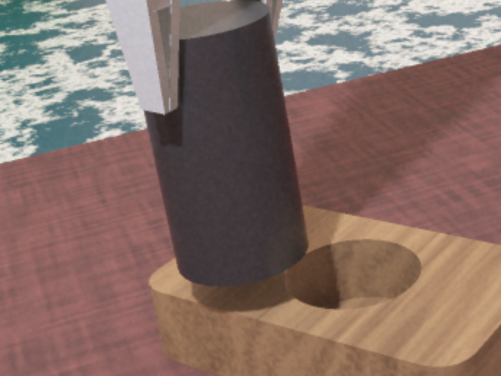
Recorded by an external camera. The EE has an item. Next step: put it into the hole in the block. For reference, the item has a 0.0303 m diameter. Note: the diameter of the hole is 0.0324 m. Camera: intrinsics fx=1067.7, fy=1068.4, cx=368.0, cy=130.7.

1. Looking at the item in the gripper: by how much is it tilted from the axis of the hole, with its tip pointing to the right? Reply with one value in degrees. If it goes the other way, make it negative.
1.3
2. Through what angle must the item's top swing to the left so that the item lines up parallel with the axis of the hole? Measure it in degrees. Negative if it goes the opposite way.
-1.3
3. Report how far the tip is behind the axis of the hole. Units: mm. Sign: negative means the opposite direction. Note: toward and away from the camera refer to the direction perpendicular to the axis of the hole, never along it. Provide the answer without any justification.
-1.0
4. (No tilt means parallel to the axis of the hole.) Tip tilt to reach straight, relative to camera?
1.8° away from the camera.
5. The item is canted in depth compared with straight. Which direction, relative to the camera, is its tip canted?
Toward the camera
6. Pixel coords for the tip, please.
[243, 253]
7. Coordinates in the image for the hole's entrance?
[353, 272]
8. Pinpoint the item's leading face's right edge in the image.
[308, 242]
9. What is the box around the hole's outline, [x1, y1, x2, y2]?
[284, 239, 420, 309]
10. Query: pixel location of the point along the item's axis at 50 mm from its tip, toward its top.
[203, 44]
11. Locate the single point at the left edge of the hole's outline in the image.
[284, 282]
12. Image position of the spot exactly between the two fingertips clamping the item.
[210, 82]
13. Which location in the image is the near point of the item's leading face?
[244, 284]
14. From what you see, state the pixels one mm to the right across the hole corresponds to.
4.3
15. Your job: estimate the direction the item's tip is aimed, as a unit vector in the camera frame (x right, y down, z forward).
[0.13, 0.93, 0.35]
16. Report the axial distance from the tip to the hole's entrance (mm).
9.8 mm
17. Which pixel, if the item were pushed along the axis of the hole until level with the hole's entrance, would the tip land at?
[249, 290]
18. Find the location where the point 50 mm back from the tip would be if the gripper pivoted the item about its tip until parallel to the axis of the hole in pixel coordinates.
[208, 45]
